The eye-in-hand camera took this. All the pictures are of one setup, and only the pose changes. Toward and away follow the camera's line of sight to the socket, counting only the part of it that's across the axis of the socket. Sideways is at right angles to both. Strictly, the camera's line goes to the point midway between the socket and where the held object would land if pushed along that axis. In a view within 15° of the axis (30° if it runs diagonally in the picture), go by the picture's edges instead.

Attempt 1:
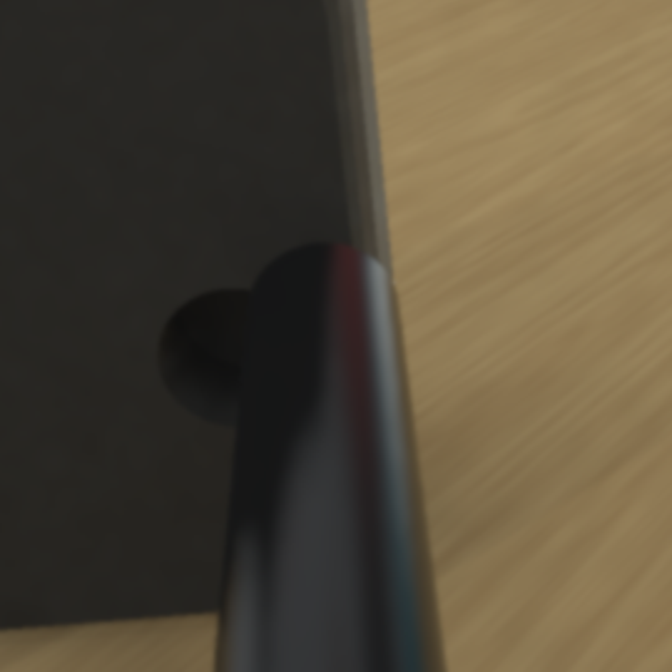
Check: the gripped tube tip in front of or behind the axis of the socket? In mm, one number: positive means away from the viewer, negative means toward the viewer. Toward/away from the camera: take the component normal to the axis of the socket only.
-13.0
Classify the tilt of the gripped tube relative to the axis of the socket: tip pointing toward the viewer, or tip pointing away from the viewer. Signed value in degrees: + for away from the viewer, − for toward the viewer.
1
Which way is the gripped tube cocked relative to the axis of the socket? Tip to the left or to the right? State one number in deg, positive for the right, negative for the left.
-4
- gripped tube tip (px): (324,312)
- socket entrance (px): (237,359)
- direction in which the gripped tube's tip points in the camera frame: [-0.14, -0.42, 0.90]

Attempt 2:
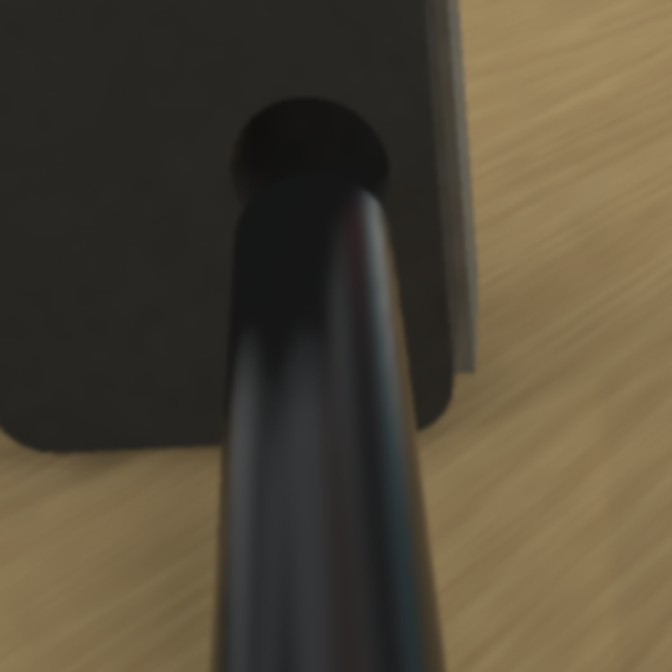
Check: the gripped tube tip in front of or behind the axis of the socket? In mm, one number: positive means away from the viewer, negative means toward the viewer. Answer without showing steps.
1.3
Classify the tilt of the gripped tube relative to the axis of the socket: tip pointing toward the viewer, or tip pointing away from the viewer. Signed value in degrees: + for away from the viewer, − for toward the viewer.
-4
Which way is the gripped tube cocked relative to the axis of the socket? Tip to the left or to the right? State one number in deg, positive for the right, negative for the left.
-9
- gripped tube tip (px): (313,242)
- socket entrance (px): (310,173)
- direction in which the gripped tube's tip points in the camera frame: [-0.15, -0.53, 0.84]
